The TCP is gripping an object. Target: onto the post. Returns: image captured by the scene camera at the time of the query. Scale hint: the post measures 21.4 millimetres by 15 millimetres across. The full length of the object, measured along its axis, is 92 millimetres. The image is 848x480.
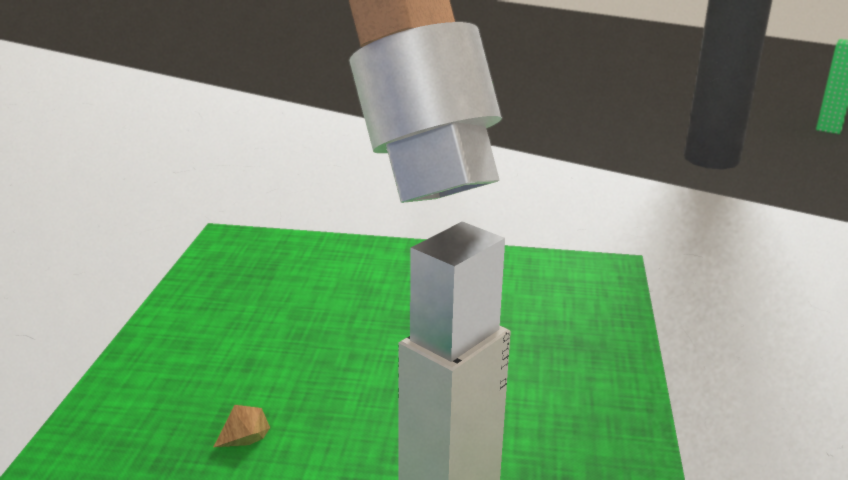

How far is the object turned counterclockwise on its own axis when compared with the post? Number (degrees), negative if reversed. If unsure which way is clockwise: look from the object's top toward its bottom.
23
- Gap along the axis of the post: 10.0 mm
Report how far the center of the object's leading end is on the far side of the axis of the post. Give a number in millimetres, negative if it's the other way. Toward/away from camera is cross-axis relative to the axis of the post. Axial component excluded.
10.7
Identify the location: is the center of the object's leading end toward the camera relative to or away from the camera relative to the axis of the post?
Away
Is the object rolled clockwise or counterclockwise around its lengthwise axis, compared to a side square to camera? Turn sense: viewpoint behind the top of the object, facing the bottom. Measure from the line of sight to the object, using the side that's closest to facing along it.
Clockwise
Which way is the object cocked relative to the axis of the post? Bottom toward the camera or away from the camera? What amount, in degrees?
Toward, 28°
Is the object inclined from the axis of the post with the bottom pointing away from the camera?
No
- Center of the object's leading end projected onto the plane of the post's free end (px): (451, 224)
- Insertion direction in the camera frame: [-0.01, 0.89, 0.46]
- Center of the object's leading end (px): (452, 191)
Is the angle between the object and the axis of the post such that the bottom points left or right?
Right
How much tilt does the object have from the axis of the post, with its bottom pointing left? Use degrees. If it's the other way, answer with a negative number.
-16
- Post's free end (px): (458, 242)
